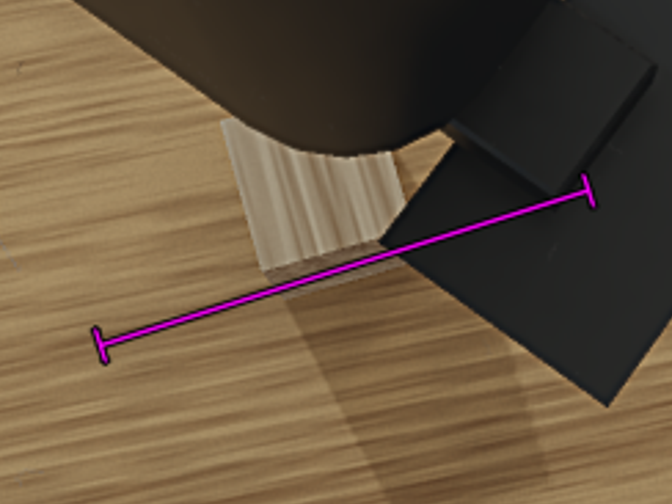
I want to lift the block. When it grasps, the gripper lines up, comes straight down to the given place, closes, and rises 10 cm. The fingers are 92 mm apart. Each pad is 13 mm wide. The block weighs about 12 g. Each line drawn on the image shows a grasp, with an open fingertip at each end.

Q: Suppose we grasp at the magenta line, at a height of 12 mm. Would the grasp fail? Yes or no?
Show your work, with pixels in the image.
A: Open fingertips: [100, 345] and [588, 190]
Way in: clear.
The fingers overlap it by 14 mm from their tips.
Width at the pads: 26 mm
Once gripped, the pads press on it head-on.
Weight: about 12 g
Center of mass: [324, 193], 12 mm horizontally from the middle of where it's gripped
The pads can hold that.
Answer: No
